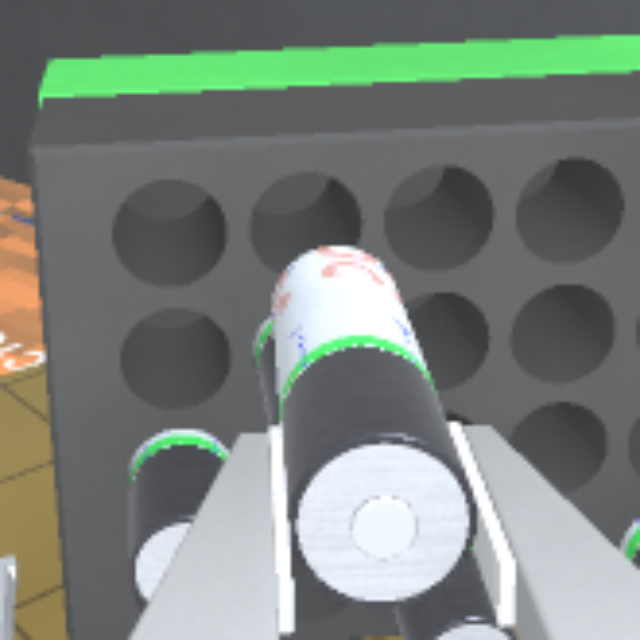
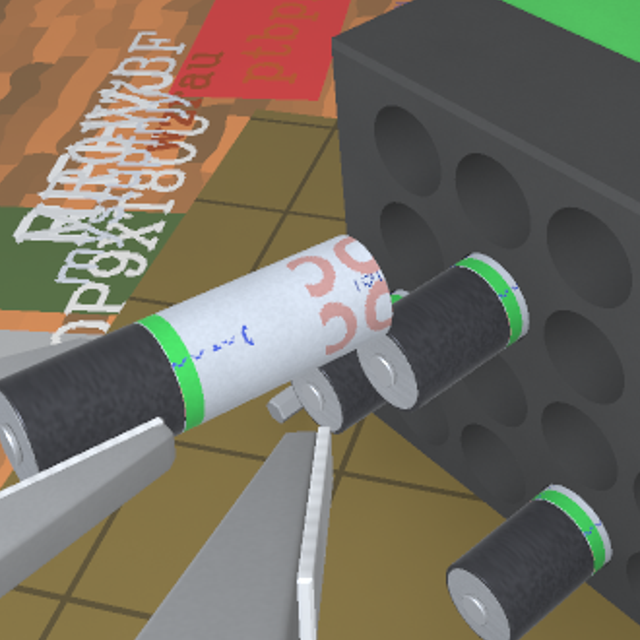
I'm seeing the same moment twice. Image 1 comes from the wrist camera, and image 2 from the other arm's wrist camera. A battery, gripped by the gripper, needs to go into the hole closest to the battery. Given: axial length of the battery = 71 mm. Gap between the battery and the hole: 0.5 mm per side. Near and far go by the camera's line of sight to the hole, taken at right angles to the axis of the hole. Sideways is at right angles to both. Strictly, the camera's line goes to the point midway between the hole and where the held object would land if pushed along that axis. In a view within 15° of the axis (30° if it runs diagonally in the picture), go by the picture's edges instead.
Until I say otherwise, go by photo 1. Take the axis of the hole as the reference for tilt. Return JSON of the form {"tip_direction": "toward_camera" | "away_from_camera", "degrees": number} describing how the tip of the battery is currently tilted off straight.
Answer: {"tip_direction": "away_from_camera", "degrees": 5}
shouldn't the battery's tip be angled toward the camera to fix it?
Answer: yes
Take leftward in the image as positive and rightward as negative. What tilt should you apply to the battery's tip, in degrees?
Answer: 3°
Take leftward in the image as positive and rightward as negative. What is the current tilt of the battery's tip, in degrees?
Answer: -3°
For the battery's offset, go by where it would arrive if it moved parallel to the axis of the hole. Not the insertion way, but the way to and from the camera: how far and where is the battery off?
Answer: 1.1 mm too far from the camera
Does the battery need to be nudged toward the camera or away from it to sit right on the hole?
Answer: Toward it
